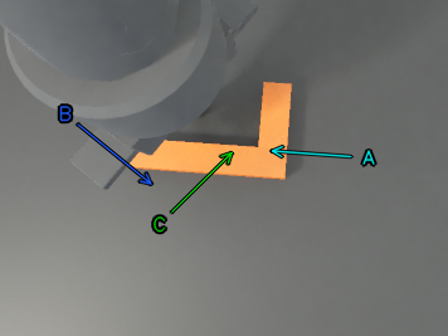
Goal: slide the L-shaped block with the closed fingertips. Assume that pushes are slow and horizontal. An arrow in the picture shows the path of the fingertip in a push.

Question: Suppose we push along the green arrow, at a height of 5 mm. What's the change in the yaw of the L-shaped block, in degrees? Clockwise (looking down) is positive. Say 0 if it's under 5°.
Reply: 0
